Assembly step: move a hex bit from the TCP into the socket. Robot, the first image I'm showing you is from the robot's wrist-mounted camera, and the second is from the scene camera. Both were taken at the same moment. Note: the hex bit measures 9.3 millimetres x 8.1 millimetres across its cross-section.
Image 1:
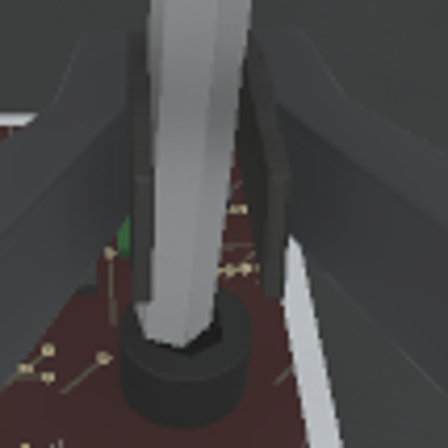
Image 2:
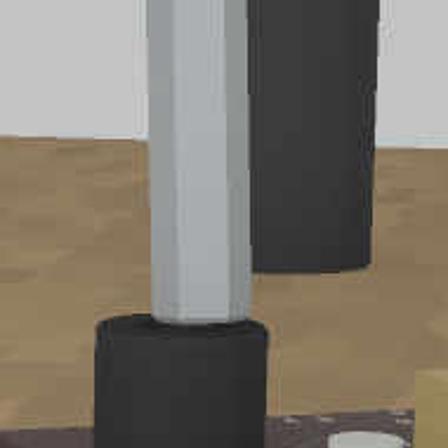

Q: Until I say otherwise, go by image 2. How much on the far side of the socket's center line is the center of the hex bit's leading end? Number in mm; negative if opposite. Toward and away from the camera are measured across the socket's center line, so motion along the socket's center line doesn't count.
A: -0.4
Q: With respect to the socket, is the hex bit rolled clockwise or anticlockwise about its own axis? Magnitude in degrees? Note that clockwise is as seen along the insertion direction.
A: Anticlockwise, 11.0°
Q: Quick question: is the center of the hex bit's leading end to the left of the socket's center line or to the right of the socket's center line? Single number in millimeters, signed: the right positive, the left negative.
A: 1.9
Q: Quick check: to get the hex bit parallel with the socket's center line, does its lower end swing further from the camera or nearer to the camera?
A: Further
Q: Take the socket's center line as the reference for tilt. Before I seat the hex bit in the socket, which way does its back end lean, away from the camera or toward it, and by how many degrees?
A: Away from the camera, by 4.6 degrees.
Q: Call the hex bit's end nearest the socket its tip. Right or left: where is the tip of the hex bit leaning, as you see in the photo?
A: right
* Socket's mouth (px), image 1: [186, 327]
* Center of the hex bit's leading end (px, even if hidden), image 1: [172, 318]
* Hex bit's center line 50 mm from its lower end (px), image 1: [195, 57]
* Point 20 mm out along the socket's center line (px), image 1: [192, 228]
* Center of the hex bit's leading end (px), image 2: [202, 320]
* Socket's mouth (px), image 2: [181, 325]
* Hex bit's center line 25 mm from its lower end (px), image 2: [197, 54]
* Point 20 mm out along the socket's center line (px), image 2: [187, 113]
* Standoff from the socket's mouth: 0.5 mm
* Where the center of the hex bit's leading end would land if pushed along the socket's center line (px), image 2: [202, 326]
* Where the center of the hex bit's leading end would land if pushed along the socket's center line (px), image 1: [172, 320]
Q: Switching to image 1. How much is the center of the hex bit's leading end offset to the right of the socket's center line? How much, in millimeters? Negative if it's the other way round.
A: -1.7
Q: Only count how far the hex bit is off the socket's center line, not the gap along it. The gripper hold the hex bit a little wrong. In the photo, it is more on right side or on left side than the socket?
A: Left side
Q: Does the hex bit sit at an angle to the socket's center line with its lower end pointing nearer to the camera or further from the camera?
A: Further
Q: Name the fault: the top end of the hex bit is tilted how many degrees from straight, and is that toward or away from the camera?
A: 5.1 degrees toward the camera
